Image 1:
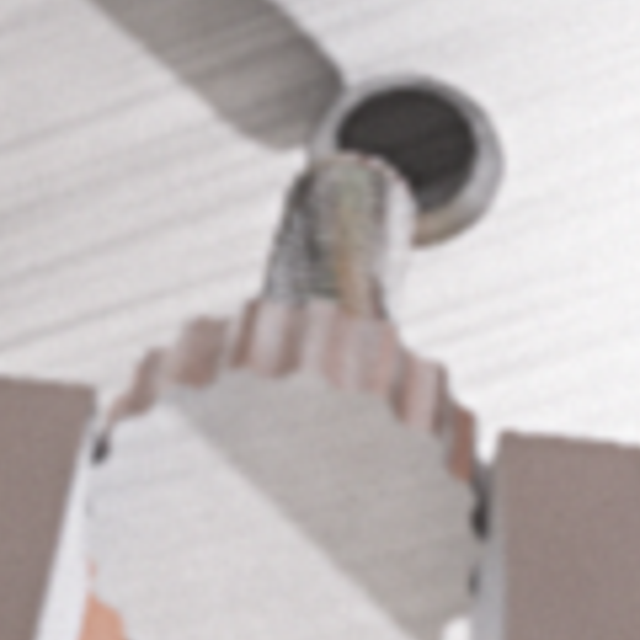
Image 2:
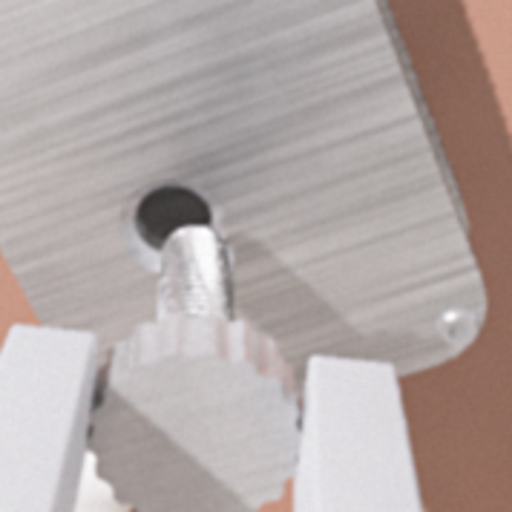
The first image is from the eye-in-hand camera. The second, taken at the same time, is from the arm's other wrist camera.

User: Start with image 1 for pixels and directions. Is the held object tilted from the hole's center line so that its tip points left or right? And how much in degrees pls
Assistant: Right, 3°

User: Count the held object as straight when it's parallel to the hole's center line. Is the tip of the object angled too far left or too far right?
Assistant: Too far right

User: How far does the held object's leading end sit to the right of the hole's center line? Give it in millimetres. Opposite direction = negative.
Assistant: -4.0

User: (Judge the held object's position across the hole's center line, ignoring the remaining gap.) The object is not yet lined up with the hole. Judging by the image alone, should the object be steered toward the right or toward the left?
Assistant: Toward the right

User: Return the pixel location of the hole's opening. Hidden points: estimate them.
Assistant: (404, 164)

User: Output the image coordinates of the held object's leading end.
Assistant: (348, 211)

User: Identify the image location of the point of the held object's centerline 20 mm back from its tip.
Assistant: (318, 355)

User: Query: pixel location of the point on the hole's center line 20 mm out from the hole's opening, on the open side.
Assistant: (398, 298)

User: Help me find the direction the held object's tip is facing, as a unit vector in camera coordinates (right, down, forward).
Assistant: [0.10, -0.44, 0.89]

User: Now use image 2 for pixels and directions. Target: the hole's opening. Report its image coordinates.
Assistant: (172, 227)

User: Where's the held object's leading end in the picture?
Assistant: (197, 256)

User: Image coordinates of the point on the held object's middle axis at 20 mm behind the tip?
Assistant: (196, 337)

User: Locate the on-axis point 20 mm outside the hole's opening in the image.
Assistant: (160, 300)

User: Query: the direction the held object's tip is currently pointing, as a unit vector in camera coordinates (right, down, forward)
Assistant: [-0.01, -0.45, 0.89]

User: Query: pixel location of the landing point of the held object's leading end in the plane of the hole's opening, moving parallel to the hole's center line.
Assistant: (200, 229)

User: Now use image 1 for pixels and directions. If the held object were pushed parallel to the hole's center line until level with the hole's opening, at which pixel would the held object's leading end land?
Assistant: (352, 160)
